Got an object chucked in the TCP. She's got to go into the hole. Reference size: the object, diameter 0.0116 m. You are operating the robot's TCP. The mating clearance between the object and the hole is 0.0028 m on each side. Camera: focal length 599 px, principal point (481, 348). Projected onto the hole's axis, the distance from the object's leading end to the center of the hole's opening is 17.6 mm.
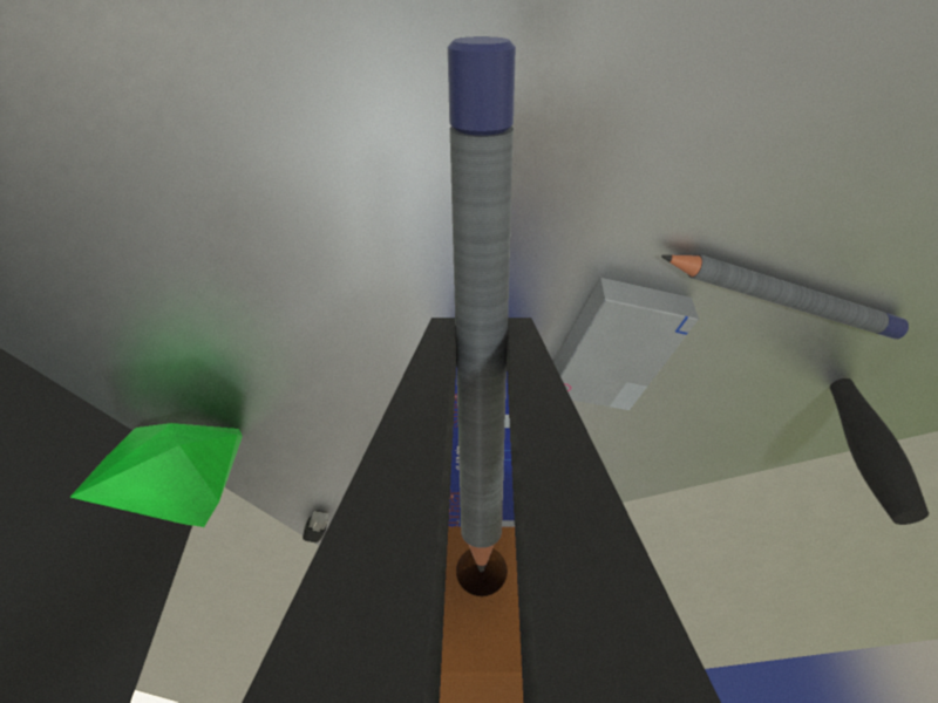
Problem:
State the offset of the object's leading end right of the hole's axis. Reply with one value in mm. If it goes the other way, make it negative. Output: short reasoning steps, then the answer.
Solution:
Leading end at (481, 569), hole at (481, 570)
Gap along the axis ≈ 17.6 mm
Pushed straight in, it lands at (481, 592)
Its miss has a component of 0.2 px left
Scale that way ≈ 3.06 px/mm
Offset = 0.2 / 3.06 = 0.1 mm
So: -0.1
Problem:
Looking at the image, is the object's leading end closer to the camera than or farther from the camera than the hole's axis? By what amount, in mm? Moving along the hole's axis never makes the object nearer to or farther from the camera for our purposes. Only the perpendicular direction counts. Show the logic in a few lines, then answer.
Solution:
Leading end at (481, 569), hole at (481, 570)
Gap along the axis ≈ 17.6 mm
Pushed straight in, it lands at (481, 592)
Its miss has a component of 21.6 px closer to the camera
Scale that way ≈ 3.05 px/mm
Offset = 21.6 / 3.05 = 7.1 mm
So: closer, 7.1 mm
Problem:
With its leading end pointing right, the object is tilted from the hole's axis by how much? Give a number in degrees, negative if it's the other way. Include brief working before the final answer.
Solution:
Leading end at (481, 569)
50 mm back along its center line: (481, 448)
If it were straight, that would be at (481, 484)
The difference has a component of 0.1 px left
At about 4.05 px/mm, that's 0.1 / 4.05 = 0.0 mm
Its rear end leans asin(0.0 / 50) = 0° that way
So: 0
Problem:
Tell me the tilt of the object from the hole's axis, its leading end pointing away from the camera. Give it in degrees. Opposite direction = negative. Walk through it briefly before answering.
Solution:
If it were straight, the object would be seen about 22° from end-on
It's seen about 36° from end-on
Its rear end leans 36 - 22 = 14° farther from the camera, so its leading end points closer to the camera
So: -14
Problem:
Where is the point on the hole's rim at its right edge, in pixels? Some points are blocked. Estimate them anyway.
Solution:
(507, 570)
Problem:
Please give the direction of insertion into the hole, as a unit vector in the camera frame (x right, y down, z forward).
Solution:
[0.00, 0.68, 0.73]
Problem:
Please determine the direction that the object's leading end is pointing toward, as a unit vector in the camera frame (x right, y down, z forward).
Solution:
[0.00, 0.83, 0.56]
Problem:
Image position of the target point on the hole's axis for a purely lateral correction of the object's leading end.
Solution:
(481, 547)
